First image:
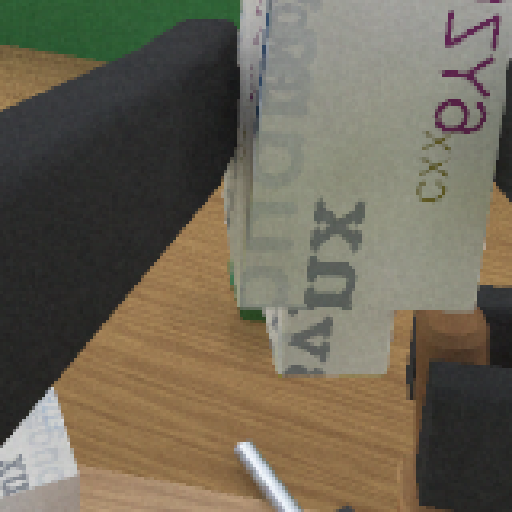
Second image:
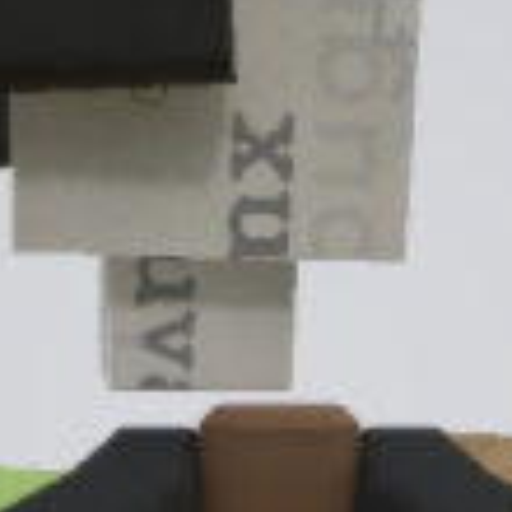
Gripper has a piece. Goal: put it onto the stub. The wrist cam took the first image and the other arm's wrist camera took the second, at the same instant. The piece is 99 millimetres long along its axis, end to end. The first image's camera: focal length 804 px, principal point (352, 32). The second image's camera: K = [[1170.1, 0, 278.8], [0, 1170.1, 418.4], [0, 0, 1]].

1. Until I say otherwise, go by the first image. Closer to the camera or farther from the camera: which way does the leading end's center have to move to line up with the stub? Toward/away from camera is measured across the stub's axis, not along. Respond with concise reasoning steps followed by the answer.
The first image: leading end at (321, 338), stub at (451, 313)
The second image: leading end at (192, 377), stub at (279, 405)
Let g be the gap along the axis, d the offset away from the first image's camera, and s the offset to the right in the first image
s ≈ -20.3 mm
In the first image it looks -4.8 mm out along the axis: 0.87 g + 0.48 d + 0.04 s = -4.8
In the second image it looks -9.9 mm across the axis (right is positive): 1.0 d - 0.04 s = -9.9
Solving: g = 1.3 mm, d = -10.7 mm
=> Farther
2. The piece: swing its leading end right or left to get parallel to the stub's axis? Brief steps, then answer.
Leading end at (321, 338)
30 mm back along its center line: (344, 145)
If it were straight, that would be at (319, 146)
The difference has a component of 23.9 px right
At about 6.92 px/mm, that's 23.9 / 6.92 = 3.5 mm
Its rear end leans asin(3.5 / 30) = 7° that way, so its leading end points left
=> Right
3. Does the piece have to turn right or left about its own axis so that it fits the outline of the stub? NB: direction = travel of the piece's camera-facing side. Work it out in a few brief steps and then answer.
Across its leading end, its midline runs from (268, 338) to (372, 338)
Matched to the stub, that would run from (268, 332) to (373, 344)
So it's rolled about 12° right
=> Left
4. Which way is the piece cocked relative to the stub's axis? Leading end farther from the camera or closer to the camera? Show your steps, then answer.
If it were straight, the piece would be seen about 59° from end-on
It's seen about 61° from end-on
Its rear end leans 61 - 59 = 2° farther from the camera, so its leading end points closer to the camera
=> Closer
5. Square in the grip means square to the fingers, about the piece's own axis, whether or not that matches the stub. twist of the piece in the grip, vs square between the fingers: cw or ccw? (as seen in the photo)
ccw
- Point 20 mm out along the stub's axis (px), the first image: (454, 196)
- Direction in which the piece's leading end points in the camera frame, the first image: [-0.12, 0.98, 0.13]
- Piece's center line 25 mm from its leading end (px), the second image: (198, 153)
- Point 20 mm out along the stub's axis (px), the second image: (279, 195)
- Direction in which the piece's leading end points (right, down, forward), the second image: [-0.04, 0.98, 0.21]
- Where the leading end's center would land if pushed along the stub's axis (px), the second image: (192, 390)
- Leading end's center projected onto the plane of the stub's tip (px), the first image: (321, 347)
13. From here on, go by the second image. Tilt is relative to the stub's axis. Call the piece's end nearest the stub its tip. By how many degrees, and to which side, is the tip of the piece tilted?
2° to the left
